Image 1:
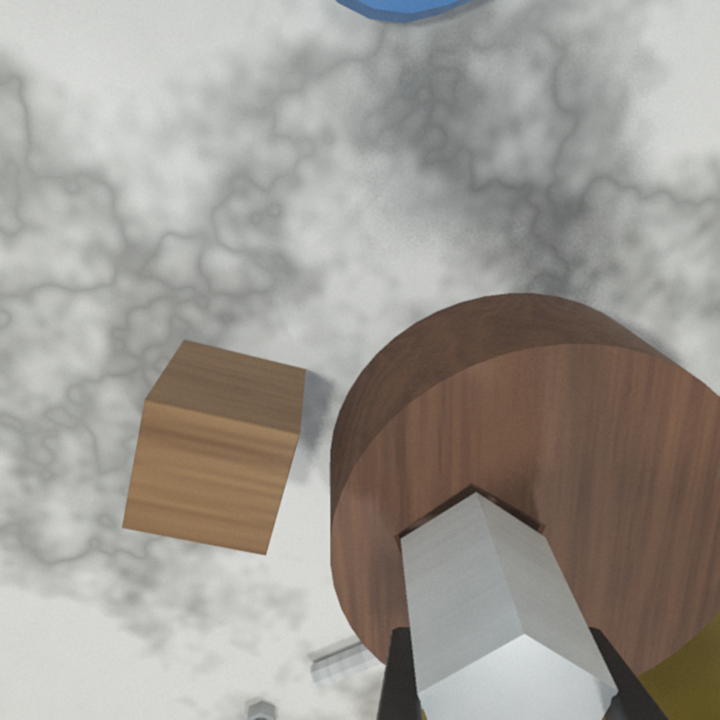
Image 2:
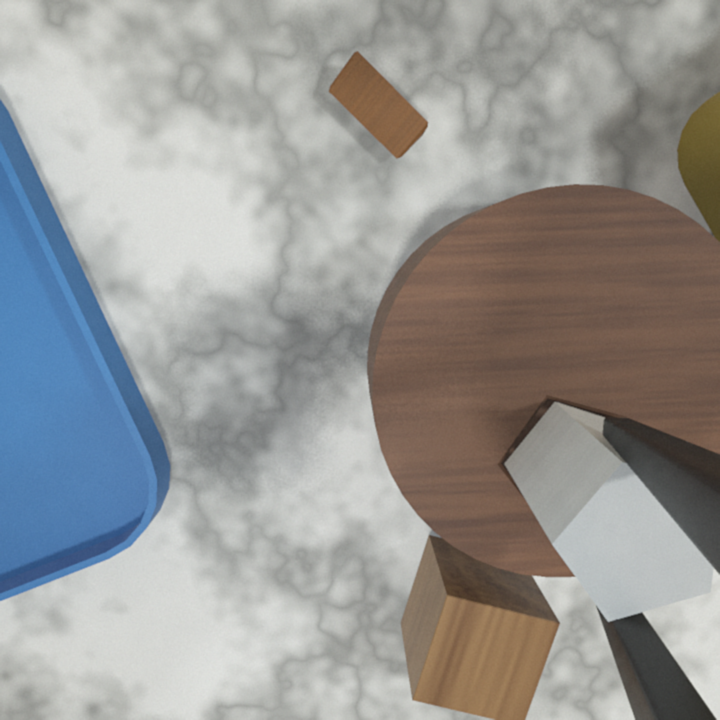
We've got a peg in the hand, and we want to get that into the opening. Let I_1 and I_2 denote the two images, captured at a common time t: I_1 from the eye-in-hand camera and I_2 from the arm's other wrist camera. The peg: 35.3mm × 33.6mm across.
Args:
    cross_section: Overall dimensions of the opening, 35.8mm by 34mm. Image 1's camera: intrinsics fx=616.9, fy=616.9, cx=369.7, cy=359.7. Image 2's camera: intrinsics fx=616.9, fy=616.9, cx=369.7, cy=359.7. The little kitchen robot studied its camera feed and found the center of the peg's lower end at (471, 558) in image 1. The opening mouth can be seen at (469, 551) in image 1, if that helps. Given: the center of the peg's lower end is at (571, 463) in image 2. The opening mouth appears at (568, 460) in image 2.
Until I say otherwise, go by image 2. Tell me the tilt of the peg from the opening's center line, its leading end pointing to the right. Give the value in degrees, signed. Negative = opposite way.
2
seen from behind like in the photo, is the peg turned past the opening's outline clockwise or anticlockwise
clockwise
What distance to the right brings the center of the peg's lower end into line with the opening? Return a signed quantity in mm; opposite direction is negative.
0.0
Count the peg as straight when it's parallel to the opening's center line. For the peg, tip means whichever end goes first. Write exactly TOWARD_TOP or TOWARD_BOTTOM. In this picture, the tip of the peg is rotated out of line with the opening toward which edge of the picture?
TOWARD_TOP
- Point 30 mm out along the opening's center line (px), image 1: (500, 646)
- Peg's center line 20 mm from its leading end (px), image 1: (487, 616)
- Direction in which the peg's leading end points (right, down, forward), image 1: [-0.02, -0.33, 0.94]
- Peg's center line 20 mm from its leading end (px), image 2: (598, 493)
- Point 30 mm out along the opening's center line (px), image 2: (614, 502)
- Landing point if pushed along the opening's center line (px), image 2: (568, 460)
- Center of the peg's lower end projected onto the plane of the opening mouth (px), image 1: (469, 551)
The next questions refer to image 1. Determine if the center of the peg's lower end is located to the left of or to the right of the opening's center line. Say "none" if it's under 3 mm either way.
none
